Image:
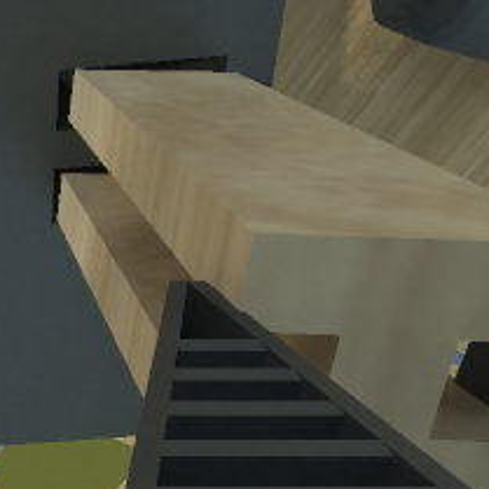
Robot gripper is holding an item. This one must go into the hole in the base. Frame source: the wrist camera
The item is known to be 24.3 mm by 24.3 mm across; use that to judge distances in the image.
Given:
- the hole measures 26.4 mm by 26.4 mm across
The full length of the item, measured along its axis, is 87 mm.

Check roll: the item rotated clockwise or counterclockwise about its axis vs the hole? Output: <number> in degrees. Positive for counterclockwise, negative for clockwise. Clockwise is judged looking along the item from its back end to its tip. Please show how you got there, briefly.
Across its tip, its midline runs from (131, 222) to (154, 70)
Matched to the hole, that would run from (138, 222) to (147, 71)
So it's rolled about 5° clockwise
So: -5
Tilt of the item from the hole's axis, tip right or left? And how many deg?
6 deg right
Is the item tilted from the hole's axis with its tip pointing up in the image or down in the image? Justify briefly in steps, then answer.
Tip at (142, 148)
50 mm back along its center line: (238, 243)
If it were straight, that would be at (273, 288)
The difference has a component of 44.9 px up in the image
At about 8.17 px/mm, that's 44.9 / 8.17 = 5.5 mm
Its back end leans asin(5.5 / 50) = 6° that way, so its tip points down in the image
So: down
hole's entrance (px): (135, 143)
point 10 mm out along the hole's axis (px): (154, 163)
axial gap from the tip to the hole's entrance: 4.5 mm
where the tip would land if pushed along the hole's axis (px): (134, 140)
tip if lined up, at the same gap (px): (144, 152)
